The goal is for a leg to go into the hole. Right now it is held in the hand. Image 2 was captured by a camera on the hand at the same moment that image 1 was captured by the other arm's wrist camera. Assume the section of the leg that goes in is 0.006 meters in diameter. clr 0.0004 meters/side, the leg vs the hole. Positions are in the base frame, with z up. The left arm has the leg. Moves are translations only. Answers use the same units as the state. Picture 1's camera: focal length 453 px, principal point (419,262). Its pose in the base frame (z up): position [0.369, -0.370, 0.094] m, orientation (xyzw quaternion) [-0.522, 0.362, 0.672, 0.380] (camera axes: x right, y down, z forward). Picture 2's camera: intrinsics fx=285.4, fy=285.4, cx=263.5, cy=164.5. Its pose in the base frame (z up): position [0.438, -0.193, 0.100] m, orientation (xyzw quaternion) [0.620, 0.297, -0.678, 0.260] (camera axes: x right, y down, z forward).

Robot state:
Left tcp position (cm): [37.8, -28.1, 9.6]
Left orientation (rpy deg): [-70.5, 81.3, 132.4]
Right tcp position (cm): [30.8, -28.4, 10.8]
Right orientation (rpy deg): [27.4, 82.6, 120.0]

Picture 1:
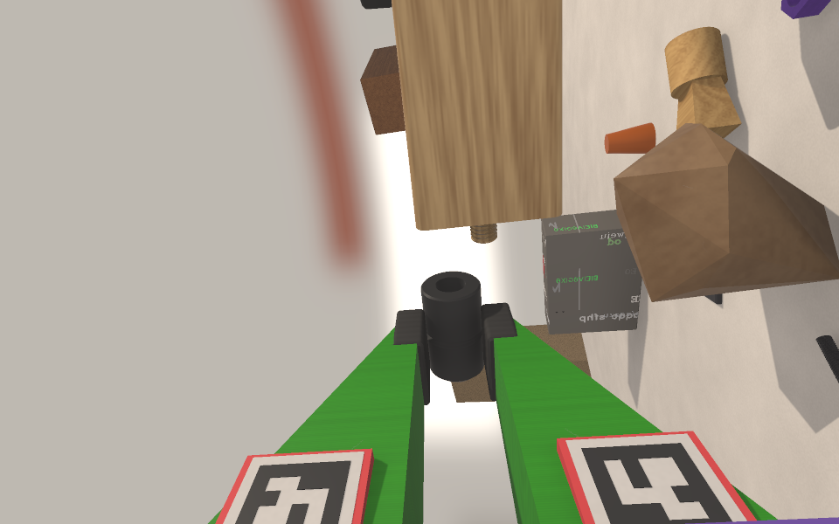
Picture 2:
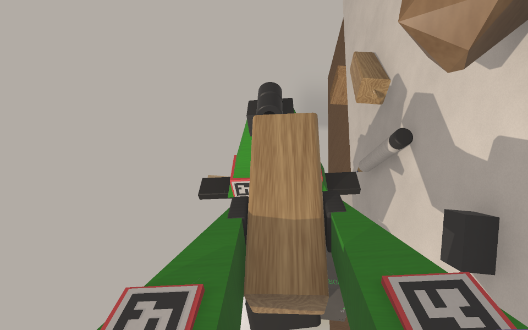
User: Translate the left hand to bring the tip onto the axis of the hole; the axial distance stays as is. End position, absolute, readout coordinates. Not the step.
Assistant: [37.8, -28.5, 10.4]
